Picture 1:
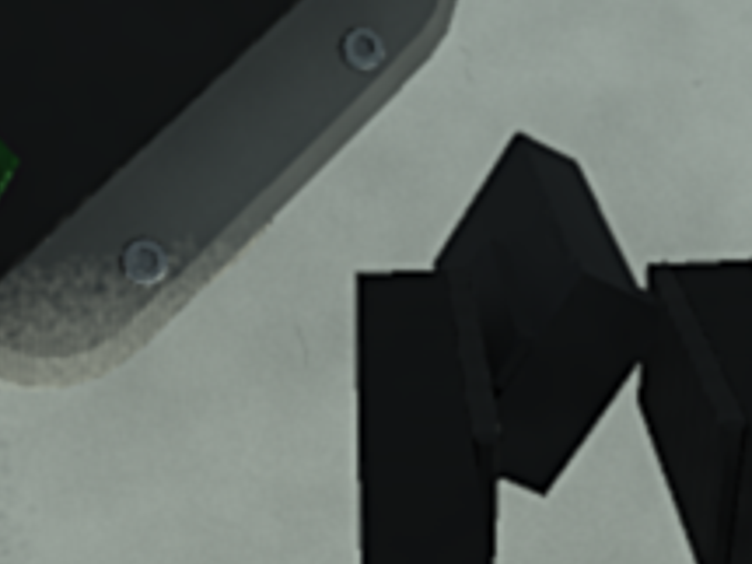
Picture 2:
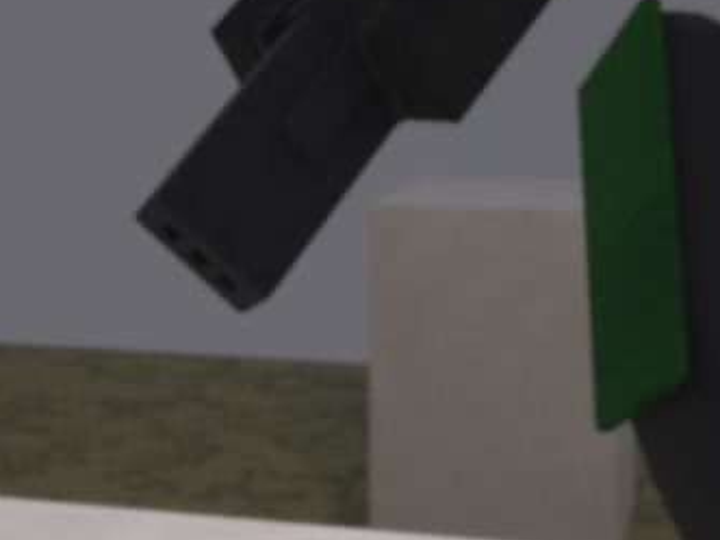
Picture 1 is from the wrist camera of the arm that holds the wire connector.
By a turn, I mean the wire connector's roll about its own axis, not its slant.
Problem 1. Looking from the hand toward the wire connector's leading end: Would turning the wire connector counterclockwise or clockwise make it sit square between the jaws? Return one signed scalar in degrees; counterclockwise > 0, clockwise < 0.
30
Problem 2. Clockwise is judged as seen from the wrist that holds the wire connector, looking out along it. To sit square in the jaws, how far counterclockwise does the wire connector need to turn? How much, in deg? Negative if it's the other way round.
30
